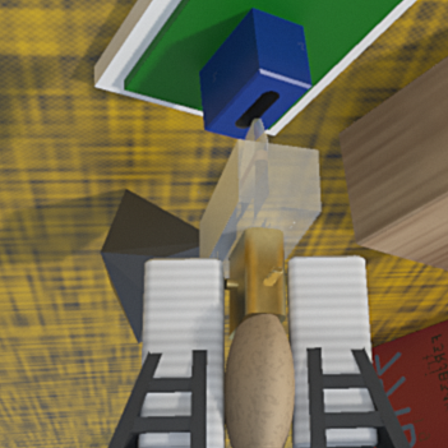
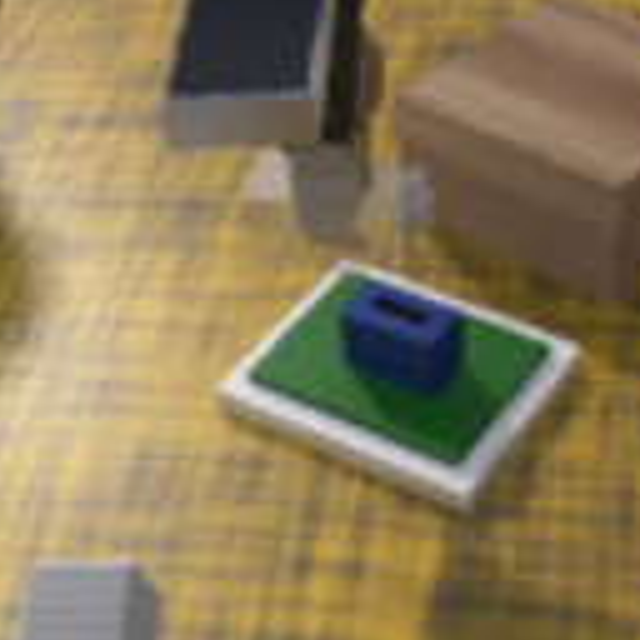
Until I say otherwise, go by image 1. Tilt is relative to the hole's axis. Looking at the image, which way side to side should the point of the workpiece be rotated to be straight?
Left
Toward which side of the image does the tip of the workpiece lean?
Right
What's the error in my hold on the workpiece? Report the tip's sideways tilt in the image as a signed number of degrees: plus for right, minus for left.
5°
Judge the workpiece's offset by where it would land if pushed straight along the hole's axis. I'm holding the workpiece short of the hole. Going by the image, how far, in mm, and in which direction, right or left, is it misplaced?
1 mm, left
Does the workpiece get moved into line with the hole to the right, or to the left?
right
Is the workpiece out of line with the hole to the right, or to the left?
left
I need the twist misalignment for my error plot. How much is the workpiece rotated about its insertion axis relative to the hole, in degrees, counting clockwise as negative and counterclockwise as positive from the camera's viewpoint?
17°
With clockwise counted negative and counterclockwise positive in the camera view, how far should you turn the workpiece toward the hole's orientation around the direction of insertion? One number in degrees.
-17°
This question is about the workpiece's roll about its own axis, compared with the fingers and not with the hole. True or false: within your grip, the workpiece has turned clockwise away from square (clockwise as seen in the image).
True
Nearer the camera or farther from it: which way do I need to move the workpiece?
Farther from it.
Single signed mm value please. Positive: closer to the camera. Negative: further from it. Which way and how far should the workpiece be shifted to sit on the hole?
-9
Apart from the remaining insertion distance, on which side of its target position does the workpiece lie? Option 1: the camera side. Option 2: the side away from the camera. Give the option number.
1
